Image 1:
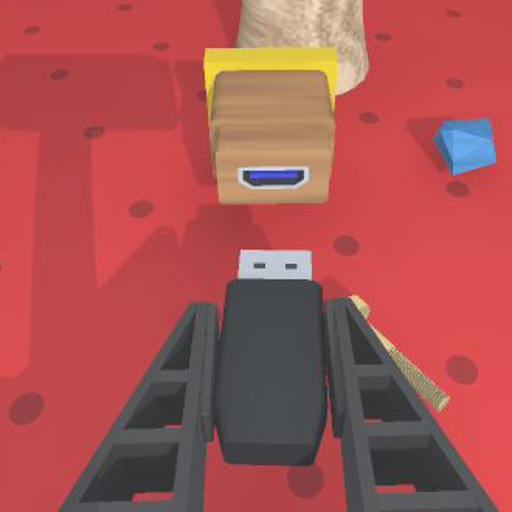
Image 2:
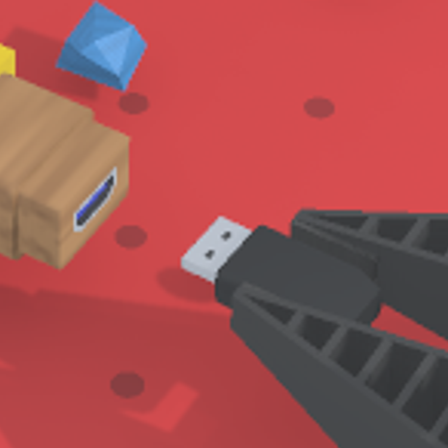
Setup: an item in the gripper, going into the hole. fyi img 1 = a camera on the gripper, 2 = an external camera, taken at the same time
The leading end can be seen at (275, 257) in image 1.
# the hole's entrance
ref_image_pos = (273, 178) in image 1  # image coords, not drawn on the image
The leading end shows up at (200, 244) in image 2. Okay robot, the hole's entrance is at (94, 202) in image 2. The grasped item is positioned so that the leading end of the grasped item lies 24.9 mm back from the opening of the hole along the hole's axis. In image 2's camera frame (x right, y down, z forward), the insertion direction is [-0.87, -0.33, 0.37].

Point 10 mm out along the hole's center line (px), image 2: (136, 221)
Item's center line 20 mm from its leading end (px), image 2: (284, 284)
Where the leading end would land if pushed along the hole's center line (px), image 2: (94, 197)
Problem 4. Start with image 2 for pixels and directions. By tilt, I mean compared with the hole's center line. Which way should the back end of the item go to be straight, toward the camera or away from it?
Away from the camera, by 3°.
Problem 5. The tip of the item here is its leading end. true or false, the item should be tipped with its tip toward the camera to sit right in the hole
true
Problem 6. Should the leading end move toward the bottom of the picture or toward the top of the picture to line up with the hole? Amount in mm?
0.9 mm down
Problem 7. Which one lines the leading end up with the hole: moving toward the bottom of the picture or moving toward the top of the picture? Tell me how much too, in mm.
0.9 mm down
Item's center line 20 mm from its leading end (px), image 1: (272, 345)
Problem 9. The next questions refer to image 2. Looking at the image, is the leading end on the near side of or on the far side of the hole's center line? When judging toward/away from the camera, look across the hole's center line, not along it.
Near side
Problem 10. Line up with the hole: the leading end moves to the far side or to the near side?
Far side
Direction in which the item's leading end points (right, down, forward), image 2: [-0.84, -0.33, 0.43]
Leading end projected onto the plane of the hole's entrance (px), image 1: (273, 173)
